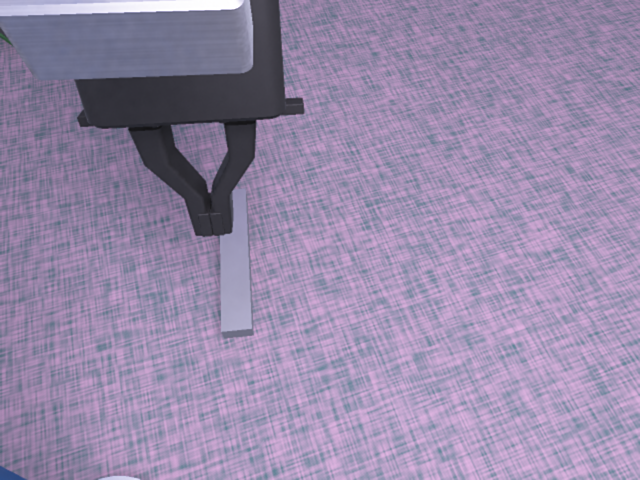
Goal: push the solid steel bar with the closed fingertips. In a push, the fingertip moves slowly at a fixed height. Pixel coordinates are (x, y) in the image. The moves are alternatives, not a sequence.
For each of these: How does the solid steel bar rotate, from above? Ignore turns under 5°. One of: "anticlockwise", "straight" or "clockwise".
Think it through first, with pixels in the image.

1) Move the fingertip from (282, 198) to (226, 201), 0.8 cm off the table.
Center of mass: (235, 258)
Looking along the push, its line passes 6.0 cm right of the center of mass.
Pushing on the right turns it counterclockwise.
Answer: anticlockwise

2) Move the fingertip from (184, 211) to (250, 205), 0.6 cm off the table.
Center of mass: (235, 258)
Looking along the push, its line passes 5.4 cm left of the center of mass.
Pushing on the left turns it clockwise.
Answer: clockwise

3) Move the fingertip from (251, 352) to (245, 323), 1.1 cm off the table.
Center of mass: (235, 258)
Looking along the push, its line passes 0.3 cm left of the center of mass.
That leaves almost no lever to turn it.
Answer: straight

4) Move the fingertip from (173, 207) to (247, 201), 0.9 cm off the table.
Center of mass: (235, 258)
Looking along the push, its line passes 5.8 cm left of the center of mass.
Pushing on the left turns it clockwise.
Answer: clockwise

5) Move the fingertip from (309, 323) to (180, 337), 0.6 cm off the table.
Center of mass: (235, 258)
Looking along the push, its line passes 6.5 cm left of the center of mass.
Pushing on the left turns it clockwise.
Answer: clockwise

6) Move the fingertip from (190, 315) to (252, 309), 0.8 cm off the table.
Center of mass: (235, 258)
Looking along the push, its line passes 4.8 cm right of the center of mass.
Pushing on the right turns it counterclockwise.
Answer: anticlockwise
